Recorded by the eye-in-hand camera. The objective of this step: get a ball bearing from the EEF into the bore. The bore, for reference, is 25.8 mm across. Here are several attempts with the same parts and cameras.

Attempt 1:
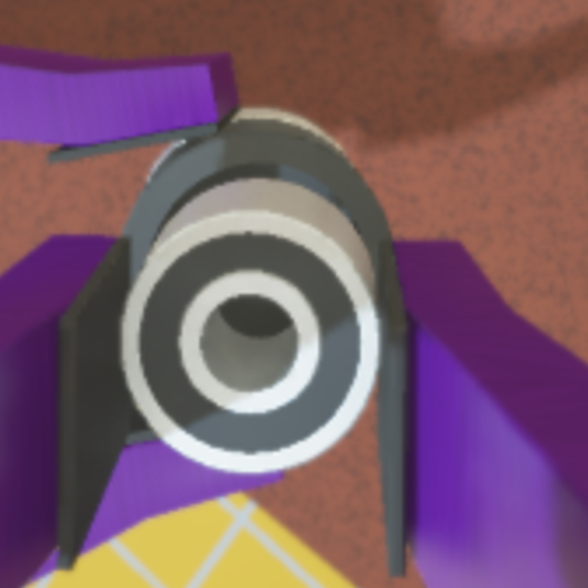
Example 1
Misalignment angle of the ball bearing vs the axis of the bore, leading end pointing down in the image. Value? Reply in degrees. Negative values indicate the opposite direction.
-5
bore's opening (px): (257, 274)

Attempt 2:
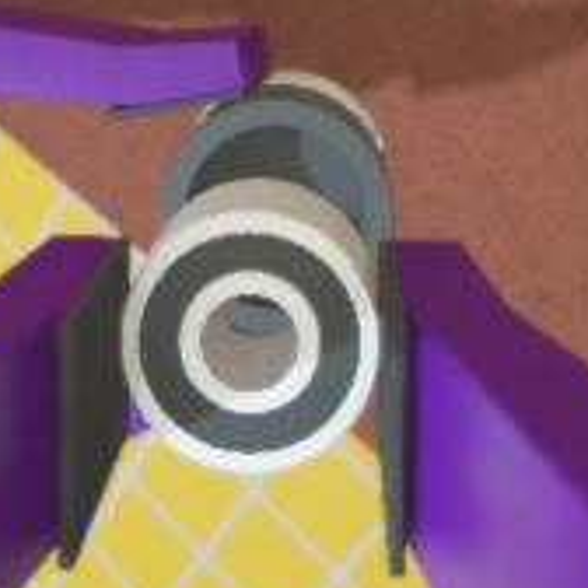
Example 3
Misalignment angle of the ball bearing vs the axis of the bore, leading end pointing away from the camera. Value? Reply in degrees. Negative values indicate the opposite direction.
0
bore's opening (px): (276, 217)

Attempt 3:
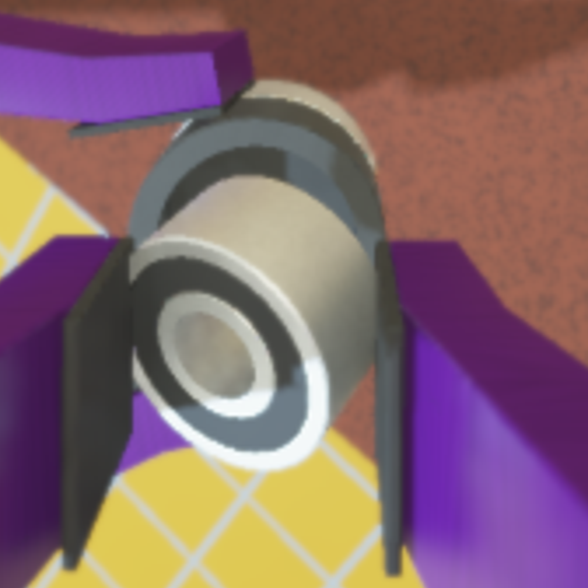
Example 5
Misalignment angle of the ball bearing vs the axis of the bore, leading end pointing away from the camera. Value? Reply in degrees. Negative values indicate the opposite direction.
-22
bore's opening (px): (256, 246)

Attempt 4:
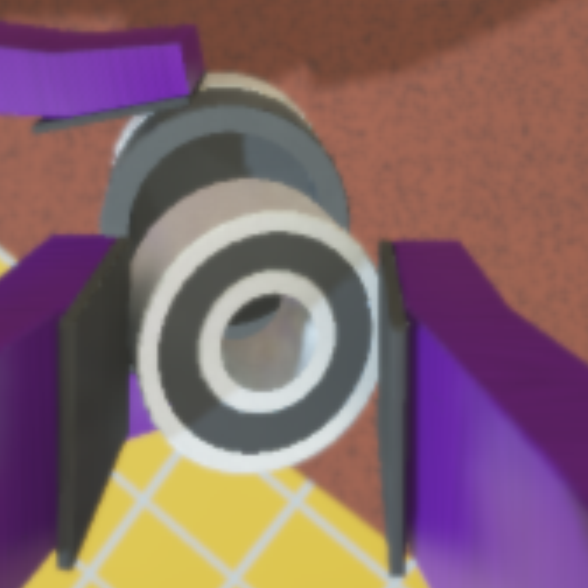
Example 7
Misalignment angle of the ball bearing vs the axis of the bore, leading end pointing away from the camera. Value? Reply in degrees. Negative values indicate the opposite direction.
-2
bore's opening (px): (227, 229)

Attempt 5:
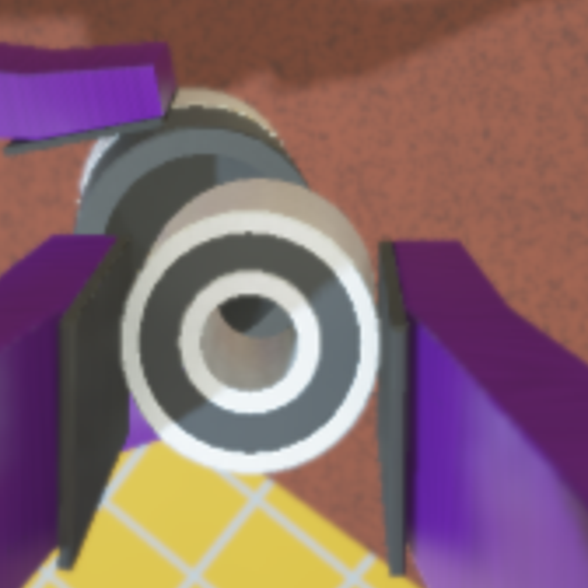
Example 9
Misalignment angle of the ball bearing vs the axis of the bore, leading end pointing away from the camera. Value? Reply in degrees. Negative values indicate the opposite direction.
4
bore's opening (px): (200, 250)

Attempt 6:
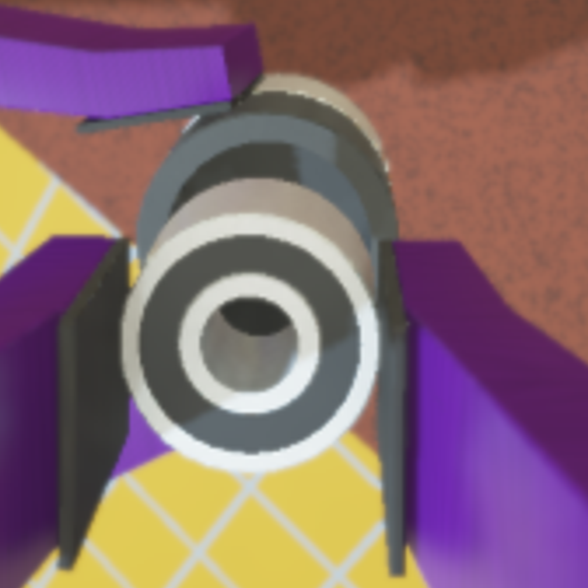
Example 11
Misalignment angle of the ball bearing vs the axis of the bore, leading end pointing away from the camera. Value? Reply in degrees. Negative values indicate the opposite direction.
0
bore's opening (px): (267, 243)

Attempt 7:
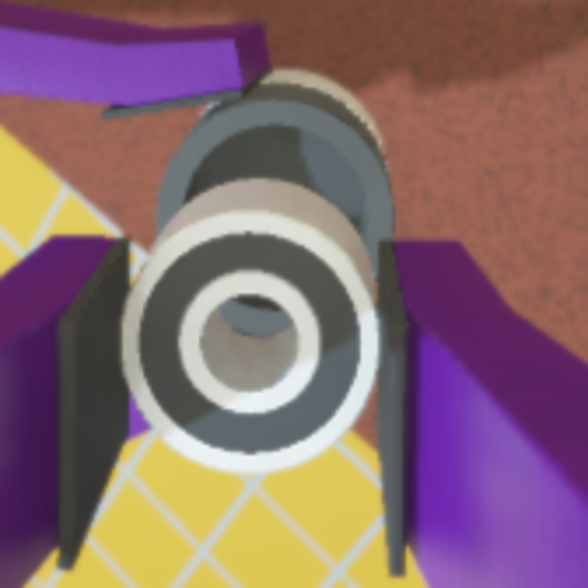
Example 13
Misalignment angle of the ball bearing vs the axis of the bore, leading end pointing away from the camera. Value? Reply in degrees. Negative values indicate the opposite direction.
0
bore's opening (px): (275, 217)

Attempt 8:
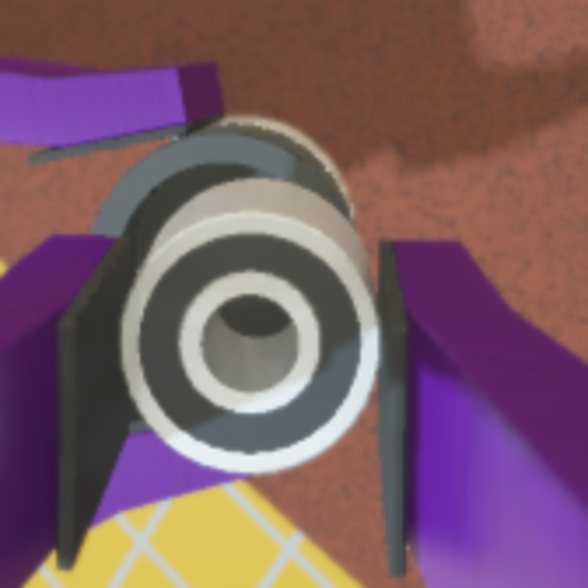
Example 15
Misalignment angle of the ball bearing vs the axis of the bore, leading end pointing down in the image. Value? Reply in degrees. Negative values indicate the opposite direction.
-8
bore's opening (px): (221, 270)
